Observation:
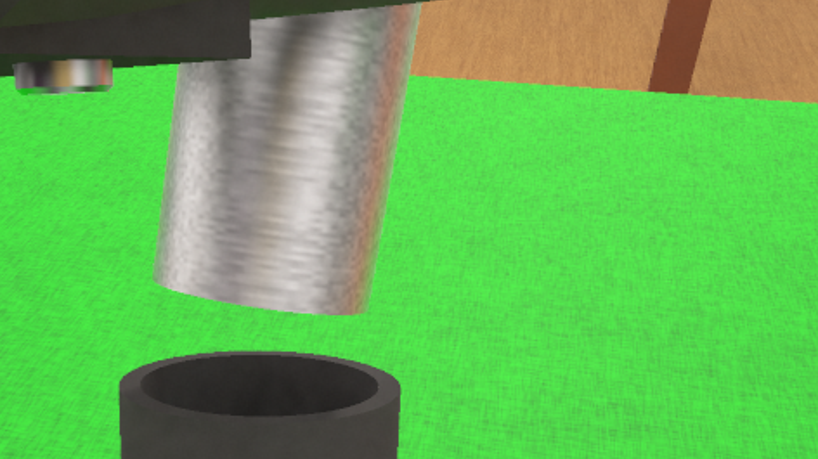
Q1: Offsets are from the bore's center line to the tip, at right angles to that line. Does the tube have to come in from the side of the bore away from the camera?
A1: No
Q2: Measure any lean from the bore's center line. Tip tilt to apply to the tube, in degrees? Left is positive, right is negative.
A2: -8°
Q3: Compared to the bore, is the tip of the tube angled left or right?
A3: Left.
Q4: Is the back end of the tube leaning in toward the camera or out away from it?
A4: away
